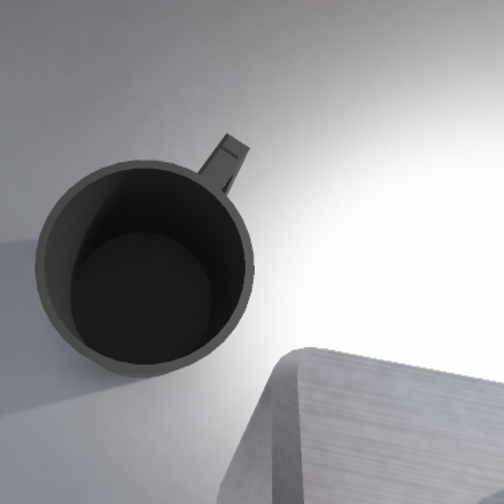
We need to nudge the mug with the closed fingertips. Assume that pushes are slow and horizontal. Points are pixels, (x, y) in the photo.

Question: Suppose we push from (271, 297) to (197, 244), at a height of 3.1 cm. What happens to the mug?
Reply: It slides, and turns counterclockwise by about 20° (seen from above).
